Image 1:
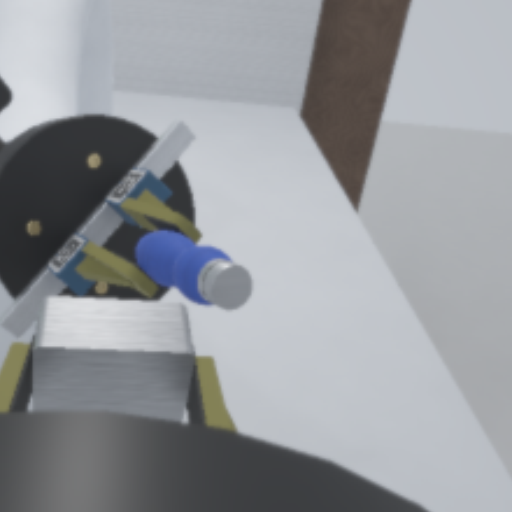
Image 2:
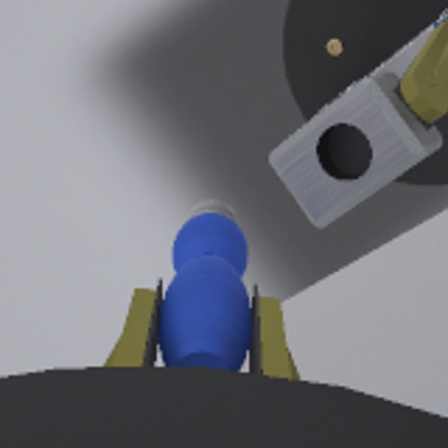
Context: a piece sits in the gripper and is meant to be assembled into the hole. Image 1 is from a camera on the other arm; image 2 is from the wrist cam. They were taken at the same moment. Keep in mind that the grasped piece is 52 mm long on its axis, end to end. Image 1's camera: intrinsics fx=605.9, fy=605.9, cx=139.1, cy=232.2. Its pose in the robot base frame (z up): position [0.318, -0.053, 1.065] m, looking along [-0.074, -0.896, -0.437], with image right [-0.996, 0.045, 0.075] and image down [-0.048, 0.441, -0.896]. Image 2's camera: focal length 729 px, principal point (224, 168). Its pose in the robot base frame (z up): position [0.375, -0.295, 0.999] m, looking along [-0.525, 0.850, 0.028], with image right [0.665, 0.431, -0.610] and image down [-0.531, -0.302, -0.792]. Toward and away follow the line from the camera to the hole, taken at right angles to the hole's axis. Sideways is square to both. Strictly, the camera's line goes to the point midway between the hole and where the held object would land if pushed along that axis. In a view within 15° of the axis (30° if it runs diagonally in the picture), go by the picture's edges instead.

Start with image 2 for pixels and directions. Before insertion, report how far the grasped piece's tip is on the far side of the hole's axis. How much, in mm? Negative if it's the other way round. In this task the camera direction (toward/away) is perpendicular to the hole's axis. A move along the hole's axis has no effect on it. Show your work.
Image 2: tip at (212, 221), hole at (343, 152)
Image 1: tip at (232, 287), hole at (104, 328)
Let g be the gap along the axis, d the offset away from image 2's camera, and s the offset downward in image 2
s ≈ 0.4 mm
In image 2 it looks 30.9 mm out along the axis: 0.4 g + 0.91 d = 30.9
In image 1 it looks 9.4 mm out along the axis: 0.67 g + 0.08 d - 0.74 s = 9.4
Solving: g = 11.0 mm, d = 29.1 mm
Final answer: 29.1

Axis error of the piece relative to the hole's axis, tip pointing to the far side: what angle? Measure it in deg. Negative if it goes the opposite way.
22
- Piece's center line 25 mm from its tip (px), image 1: (186, 266)
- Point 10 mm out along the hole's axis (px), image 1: (104, 298)
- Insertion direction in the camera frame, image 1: [0.04, 0.55, -0.84]
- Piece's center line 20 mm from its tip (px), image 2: (209, 268)
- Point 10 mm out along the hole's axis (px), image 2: (324, 162)
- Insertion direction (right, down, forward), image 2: [0.50, -0.20, 0.84]
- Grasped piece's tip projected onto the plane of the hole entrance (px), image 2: (237, 208)
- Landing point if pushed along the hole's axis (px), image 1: (241, 320)
